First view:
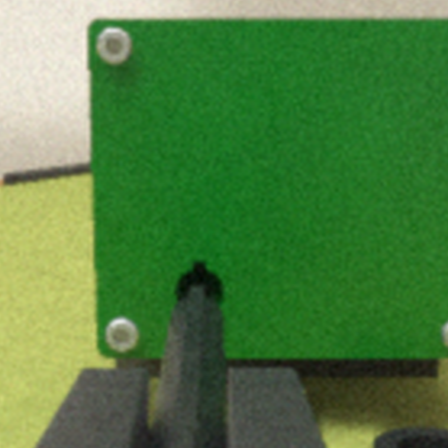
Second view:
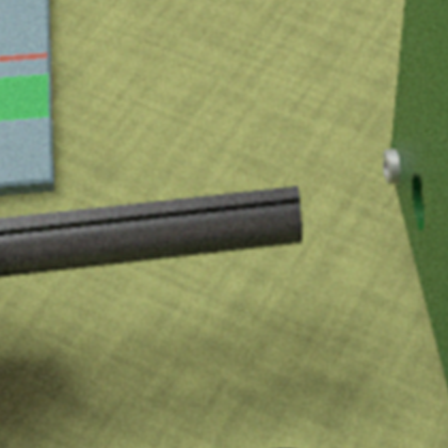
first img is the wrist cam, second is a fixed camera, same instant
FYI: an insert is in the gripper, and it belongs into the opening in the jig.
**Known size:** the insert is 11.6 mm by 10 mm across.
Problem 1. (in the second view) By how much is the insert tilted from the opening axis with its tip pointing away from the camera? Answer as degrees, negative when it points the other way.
0
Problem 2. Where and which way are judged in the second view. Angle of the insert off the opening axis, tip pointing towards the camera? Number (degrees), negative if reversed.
0
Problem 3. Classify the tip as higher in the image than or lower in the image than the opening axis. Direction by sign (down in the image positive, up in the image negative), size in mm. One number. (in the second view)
0.0
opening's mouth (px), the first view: (199,292)
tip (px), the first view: (197,321)
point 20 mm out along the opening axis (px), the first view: (197,318)
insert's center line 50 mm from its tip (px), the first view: (189,425)
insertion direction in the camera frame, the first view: [0.00, -0.23, 0.97]
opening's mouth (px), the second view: (418,202)
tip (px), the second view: (298,215)
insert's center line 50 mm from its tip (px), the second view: (10,247)
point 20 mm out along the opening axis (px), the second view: (306,214)
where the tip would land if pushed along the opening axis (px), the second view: (417,202)
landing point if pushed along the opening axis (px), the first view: (199,292)
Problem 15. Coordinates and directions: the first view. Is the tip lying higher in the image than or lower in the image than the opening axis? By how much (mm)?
0.0 mm
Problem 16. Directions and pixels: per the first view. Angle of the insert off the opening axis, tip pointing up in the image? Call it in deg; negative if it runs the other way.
0
